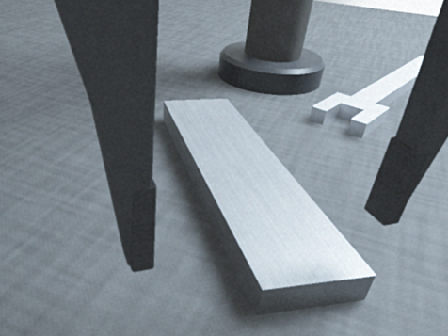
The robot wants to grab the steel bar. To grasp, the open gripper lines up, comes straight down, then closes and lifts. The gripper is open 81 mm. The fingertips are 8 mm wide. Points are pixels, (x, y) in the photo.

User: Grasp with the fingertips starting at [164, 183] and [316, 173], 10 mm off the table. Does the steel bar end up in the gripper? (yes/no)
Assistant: yes
